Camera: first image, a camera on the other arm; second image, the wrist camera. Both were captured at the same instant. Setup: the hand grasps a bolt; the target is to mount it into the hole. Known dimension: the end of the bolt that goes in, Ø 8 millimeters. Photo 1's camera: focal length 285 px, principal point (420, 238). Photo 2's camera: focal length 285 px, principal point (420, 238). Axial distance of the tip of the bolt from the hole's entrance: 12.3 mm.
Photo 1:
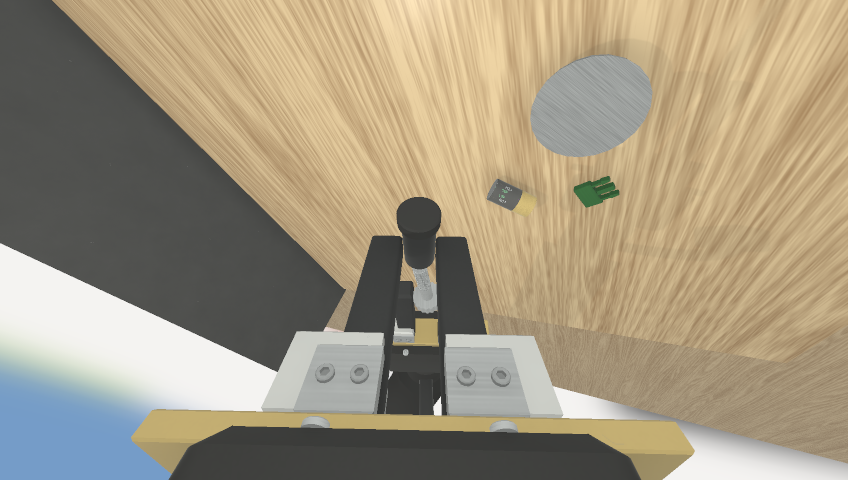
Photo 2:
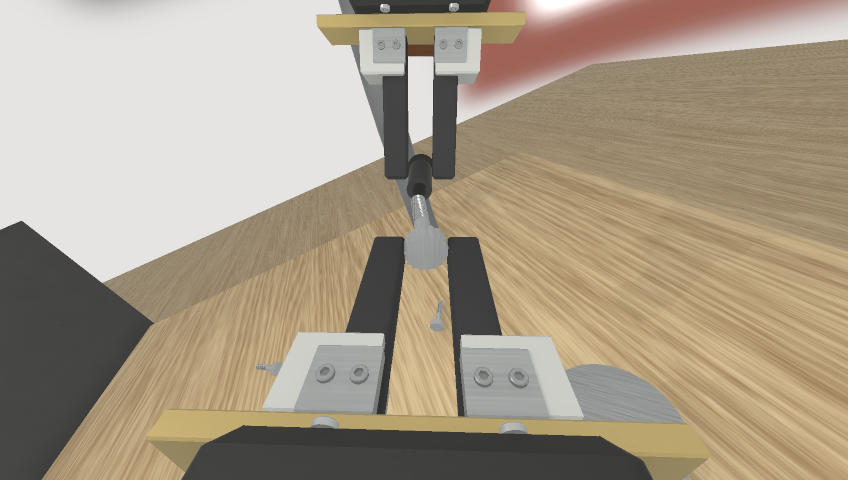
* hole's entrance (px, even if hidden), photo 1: (419, 255)
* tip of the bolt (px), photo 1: (419, 267)
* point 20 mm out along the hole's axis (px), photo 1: (419, 273)
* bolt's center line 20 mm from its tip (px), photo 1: (423, 282)
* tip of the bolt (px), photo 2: (417, 200)
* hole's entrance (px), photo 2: (419, 190)
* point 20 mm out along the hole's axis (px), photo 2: (417, 207)
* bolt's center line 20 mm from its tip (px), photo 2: (421, 220)
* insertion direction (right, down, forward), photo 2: [0.03, -0.61, 0.79]
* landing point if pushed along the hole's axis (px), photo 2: (418, 190)
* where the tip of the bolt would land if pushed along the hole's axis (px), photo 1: (419, 255)
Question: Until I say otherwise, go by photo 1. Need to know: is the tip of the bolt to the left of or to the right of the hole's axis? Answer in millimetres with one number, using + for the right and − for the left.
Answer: -0.3
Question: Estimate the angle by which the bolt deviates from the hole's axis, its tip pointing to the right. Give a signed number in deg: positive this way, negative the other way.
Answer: -7
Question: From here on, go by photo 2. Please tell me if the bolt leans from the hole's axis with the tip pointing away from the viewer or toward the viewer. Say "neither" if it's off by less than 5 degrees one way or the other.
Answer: neither
